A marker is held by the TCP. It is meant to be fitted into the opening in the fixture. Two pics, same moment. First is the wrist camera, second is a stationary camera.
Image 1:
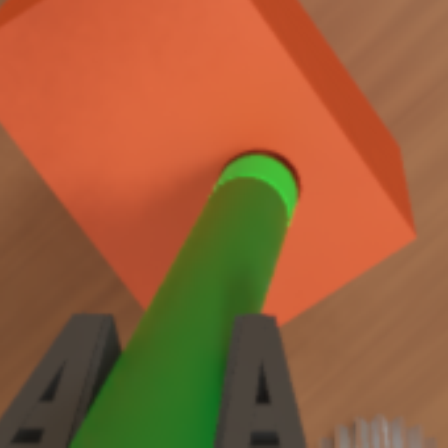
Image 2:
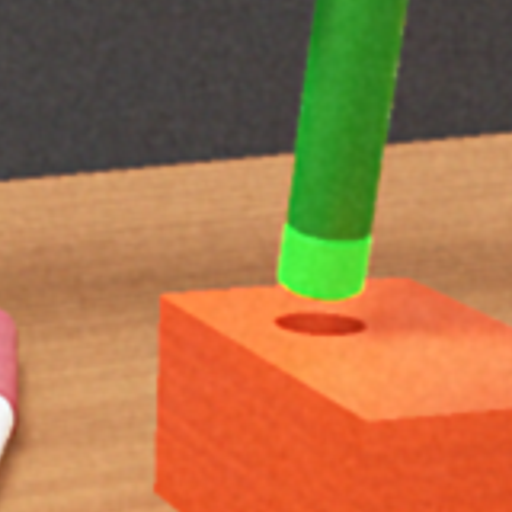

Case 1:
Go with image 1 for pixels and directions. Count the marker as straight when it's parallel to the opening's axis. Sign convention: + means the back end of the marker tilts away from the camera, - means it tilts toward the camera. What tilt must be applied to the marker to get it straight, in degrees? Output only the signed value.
+8
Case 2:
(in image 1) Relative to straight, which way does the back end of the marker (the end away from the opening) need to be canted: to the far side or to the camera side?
Far side
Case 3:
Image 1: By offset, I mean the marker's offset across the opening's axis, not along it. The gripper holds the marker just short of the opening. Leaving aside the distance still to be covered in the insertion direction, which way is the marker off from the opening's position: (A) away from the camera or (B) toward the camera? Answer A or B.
B
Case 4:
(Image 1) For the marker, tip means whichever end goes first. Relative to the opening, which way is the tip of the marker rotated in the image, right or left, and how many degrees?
Right, 7 degrees
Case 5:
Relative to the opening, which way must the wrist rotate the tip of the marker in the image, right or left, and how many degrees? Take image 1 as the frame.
Left, 7 degrees
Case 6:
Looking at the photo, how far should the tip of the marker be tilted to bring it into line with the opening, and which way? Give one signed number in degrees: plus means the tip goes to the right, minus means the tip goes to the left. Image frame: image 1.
-7°
